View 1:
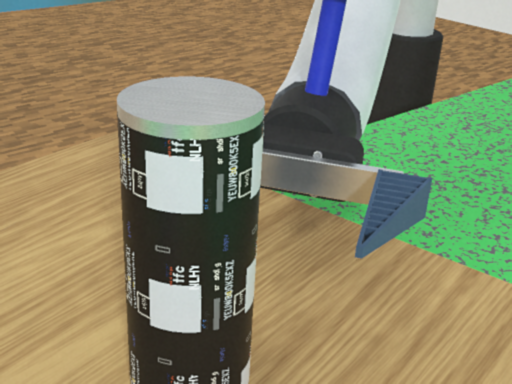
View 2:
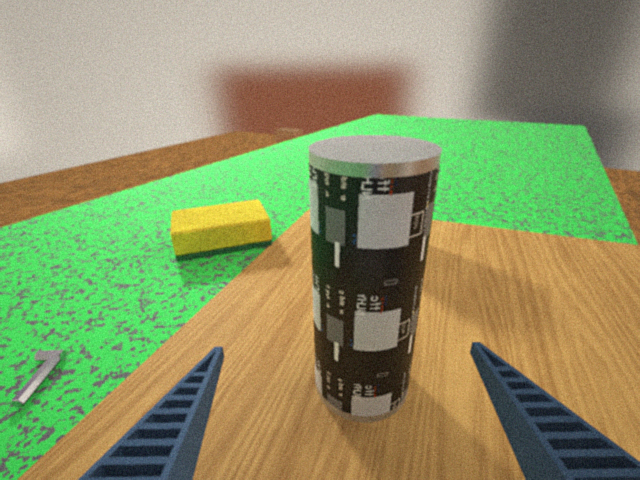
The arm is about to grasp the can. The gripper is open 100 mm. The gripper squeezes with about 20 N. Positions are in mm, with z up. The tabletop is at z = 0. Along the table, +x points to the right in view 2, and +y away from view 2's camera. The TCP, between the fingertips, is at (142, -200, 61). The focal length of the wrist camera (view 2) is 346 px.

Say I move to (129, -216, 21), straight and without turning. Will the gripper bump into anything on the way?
Yes.
